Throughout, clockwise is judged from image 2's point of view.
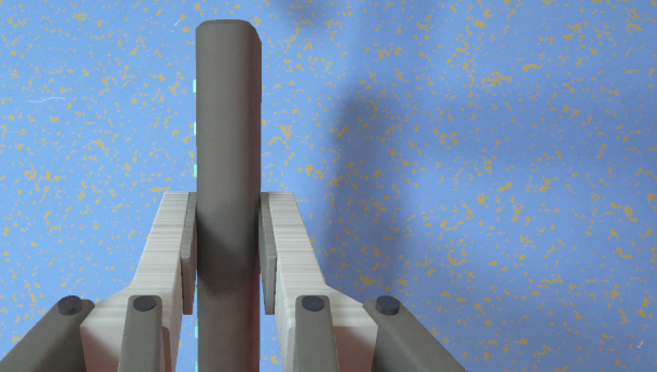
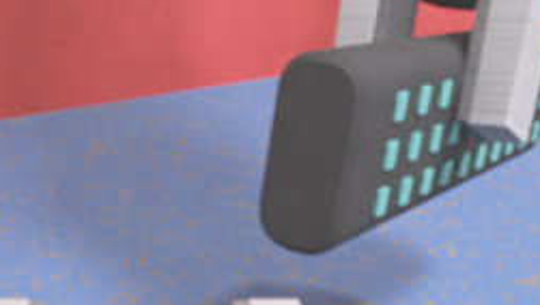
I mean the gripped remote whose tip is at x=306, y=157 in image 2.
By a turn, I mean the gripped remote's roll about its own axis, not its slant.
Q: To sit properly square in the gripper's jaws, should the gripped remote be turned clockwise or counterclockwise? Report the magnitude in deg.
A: Counterclockwise, 8°
